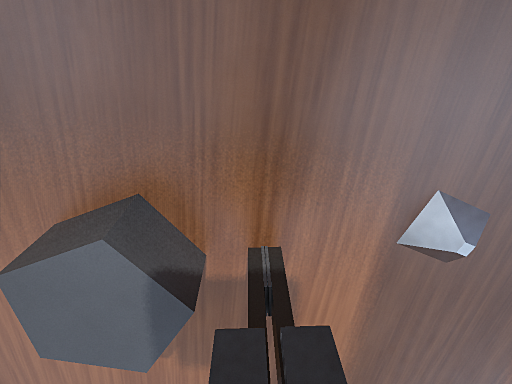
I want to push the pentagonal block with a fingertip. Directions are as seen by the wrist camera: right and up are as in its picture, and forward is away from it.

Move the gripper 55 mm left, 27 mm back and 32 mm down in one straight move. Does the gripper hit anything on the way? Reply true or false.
true

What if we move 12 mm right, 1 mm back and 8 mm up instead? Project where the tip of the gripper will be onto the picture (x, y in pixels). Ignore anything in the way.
[287, 245]
